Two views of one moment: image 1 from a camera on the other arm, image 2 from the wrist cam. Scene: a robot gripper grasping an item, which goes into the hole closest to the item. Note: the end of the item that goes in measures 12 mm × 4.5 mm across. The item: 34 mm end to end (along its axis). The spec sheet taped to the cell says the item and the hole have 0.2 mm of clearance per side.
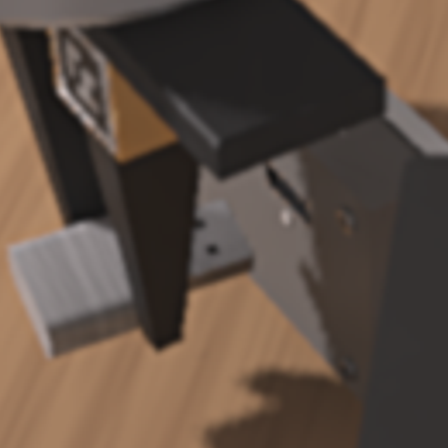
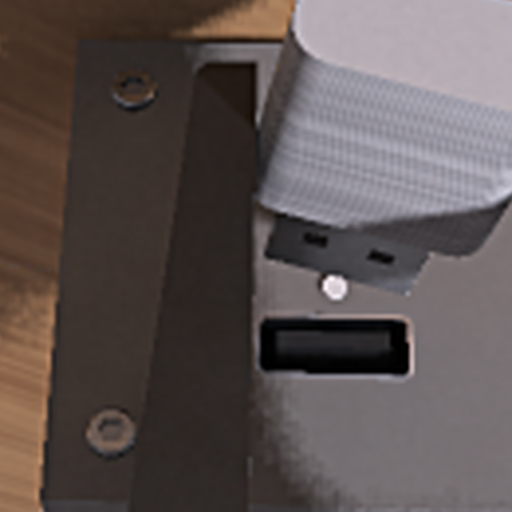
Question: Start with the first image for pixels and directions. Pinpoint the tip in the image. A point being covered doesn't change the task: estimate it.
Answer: (239, 234)
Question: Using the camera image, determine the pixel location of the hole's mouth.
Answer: (286, 192)
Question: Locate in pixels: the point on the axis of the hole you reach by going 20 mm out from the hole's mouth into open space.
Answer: (174, 241)
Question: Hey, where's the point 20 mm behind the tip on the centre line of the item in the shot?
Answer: (118, 274)
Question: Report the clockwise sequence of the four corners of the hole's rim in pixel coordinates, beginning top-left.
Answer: (265, 159), (307, 202), (308, 226), (266, 182)
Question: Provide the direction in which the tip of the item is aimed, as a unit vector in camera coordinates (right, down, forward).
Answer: [0.88, -0.29, 0.37]
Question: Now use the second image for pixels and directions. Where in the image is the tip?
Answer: (340, 253)
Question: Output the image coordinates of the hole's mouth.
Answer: (334, 346)
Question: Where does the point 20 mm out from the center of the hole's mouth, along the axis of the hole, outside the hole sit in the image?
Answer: (347, 245)
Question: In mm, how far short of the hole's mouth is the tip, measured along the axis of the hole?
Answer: 8.7 mm
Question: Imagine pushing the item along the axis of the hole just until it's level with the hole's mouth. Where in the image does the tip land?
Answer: (335, 296)
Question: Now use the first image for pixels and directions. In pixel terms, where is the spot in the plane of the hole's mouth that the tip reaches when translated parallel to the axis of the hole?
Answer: (287, 213)
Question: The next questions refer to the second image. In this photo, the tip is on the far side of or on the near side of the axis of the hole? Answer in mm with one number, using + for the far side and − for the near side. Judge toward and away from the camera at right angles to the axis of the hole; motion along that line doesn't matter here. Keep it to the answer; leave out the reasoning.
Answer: +4.5
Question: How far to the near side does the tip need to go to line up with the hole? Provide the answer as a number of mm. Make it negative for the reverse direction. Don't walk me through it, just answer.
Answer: +4.5
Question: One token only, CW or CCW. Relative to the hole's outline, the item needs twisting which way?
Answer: CCW
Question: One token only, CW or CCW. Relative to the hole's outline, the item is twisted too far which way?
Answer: CW
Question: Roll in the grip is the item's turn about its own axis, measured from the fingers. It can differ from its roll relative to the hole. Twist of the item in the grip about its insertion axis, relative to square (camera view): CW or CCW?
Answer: CW
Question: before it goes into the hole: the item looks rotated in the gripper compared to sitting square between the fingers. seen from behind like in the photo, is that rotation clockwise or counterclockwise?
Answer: clockwise
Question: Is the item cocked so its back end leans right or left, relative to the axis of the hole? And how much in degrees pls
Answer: 8 deg right
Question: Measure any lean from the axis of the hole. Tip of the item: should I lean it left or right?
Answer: Right.
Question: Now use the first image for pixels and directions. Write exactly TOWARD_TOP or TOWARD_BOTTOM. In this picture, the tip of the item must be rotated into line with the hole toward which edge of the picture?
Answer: TOWARD_TOP
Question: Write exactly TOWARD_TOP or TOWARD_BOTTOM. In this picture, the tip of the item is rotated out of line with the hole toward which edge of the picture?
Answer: TOWARD_BOTTOM
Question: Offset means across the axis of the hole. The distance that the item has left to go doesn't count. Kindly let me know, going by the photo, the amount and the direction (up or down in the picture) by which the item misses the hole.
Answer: Down, 3.1 mm
